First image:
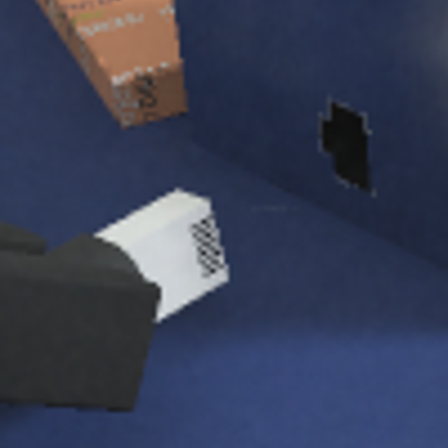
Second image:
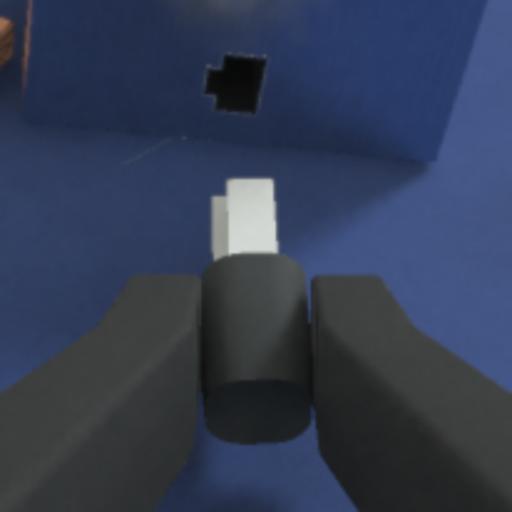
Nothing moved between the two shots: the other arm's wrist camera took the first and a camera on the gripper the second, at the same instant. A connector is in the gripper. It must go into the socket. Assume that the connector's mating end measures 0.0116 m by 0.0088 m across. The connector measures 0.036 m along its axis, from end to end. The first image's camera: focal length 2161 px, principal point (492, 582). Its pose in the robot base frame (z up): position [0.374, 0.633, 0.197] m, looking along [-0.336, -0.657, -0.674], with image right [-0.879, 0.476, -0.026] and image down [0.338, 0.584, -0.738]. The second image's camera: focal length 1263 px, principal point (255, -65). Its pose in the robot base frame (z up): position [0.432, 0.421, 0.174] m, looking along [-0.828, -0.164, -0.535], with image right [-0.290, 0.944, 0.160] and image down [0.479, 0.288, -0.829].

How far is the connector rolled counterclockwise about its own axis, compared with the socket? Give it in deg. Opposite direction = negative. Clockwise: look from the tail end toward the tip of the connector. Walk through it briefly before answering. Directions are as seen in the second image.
Across its tip, its midline runs from (220, 207) to (279, 205)
Matched to the socket, that would run from (220, 203) to (279, 209)
So it's rolled about 9° counterclockwise
Final answer: +9
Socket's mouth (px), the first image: (350, 146)
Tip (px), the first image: (203, 234)
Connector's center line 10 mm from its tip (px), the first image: (146, 267)
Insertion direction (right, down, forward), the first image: [0.68, -0.51, 0.53]
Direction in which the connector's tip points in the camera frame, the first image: [0.68, -0.51, 0.53]
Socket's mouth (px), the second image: (240, 84)
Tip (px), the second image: (250, 206)
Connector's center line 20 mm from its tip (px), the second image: (254, 313)
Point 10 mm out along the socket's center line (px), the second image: (241, 124)
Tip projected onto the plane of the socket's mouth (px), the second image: (245, 85)
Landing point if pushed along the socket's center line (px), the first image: (354, 148)
